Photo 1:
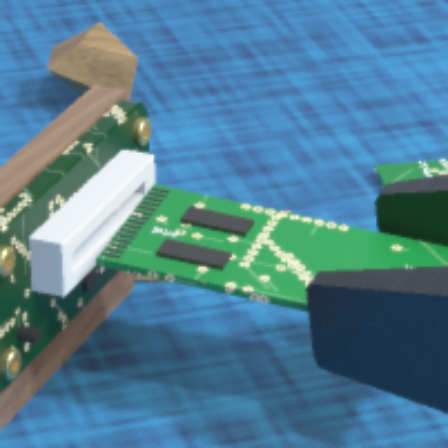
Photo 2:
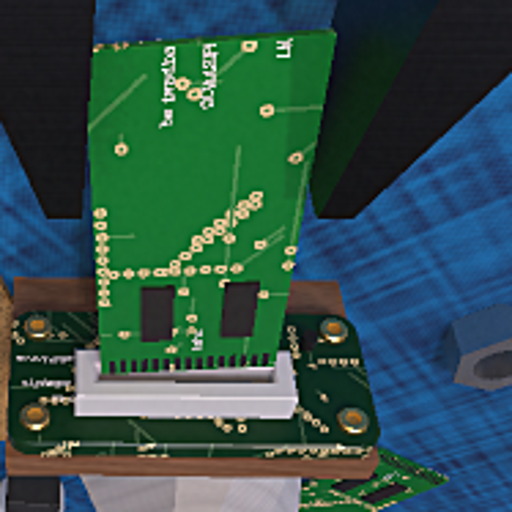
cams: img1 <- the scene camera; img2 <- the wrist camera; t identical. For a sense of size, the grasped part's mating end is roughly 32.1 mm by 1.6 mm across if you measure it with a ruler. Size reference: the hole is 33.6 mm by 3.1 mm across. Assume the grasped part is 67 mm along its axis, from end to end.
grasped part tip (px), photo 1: (125, 223)
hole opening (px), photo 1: (111, 223)
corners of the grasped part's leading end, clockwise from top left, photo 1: (153, 183), (153, 190), (95, 265), (95, 257)
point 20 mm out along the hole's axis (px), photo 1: (207, 241)
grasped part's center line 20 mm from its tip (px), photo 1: (224, 244)
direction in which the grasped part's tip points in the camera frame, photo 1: [-0.97, -0.21, 0.14]
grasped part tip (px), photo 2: (187, 367)
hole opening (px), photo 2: (185, 373)
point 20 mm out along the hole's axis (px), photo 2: (199, 308)
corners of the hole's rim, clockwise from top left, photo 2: (96, 365), (272, 367), (274, 381), (96, 379)
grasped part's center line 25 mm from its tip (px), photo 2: (193, 272)
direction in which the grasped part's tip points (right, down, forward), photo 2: [0.08, 0.65, 0.76]
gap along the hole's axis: 3 mm
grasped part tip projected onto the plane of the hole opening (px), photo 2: (185, 376)
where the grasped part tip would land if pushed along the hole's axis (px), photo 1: (111, 220)

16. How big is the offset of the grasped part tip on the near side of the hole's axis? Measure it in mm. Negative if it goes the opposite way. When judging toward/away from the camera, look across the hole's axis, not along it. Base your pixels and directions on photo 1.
0

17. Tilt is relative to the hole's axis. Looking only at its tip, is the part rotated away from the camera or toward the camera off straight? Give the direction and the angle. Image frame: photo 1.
Toward the camera, 6°

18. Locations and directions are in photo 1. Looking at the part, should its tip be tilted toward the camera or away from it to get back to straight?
away

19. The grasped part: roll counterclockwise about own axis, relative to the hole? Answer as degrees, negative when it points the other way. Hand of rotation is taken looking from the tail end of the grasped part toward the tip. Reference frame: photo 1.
1

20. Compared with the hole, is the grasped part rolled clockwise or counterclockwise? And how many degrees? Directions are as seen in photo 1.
1° counterclockwise

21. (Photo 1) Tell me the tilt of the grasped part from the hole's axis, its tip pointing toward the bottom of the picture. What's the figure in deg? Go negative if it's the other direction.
-2

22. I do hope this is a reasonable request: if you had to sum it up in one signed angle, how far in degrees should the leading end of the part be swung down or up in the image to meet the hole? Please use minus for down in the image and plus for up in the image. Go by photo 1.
-2°

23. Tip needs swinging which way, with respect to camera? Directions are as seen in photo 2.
Away from the camera.

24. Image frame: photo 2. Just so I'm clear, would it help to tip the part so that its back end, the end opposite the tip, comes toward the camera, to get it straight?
Yes

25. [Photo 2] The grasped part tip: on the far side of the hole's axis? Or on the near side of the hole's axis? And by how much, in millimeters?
1 mm to the near side
